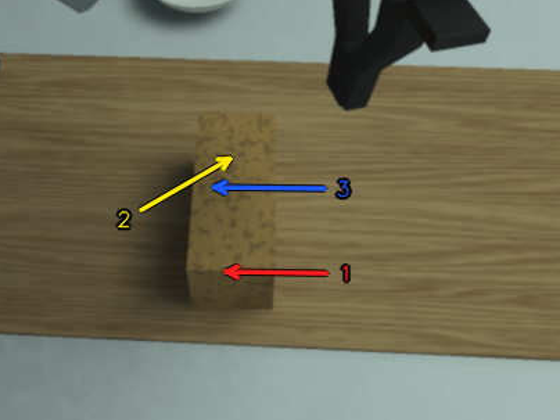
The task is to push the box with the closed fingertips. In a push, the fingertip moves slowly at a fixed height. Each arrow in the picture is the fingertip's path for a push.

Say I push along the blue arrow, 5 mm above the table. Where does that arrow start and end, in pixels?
From (324, 188) to (214, 187)

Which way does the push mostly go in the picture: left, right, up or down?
left

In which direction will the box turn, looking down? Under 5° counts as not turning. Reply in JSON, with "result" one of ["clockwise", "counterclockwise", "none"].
{"result": "counterclockwise"}
